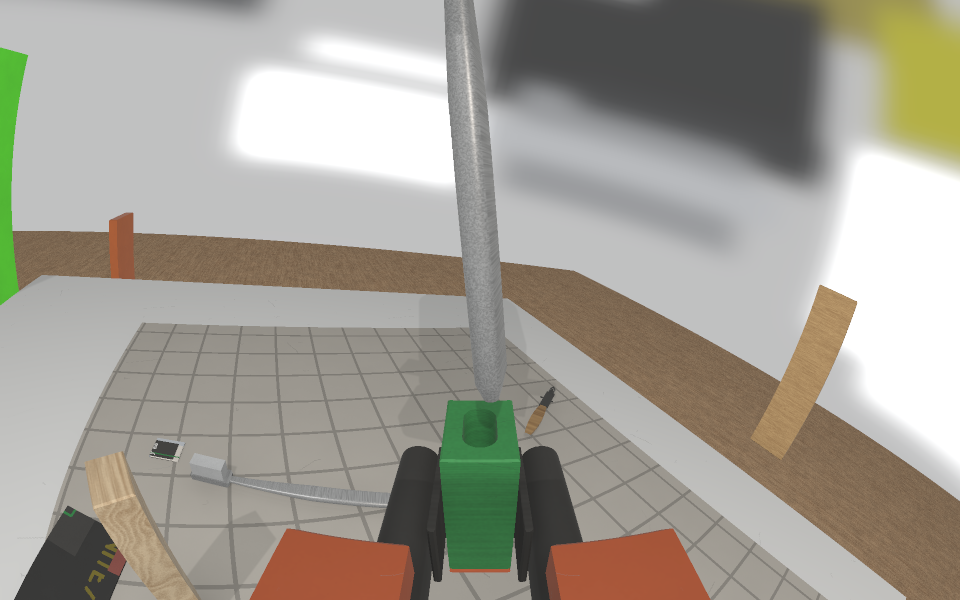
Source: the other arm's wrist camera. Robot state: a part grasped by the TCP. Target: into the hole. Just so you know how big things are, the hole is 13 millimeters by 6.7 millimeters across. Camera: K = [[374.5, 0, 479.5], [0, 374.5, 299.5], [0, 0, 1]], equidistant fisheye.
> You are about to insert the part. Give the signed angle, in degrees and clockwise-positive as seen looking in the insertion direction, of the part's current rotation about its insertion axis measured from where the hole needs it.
+12°
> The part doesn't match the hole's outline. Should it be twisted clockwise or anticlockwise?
anticlockwise
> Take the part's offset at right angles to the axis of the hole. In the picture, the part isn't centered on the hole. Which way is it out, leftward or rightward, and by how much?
Rightward, 2.4 mm
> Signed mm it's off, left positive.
-2.4 mm
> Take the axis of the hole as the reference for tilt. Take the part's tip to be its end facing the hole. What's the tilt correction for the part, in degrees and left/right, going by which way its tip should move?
5° left
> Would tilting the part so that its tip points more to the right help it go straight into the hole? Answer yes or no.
no
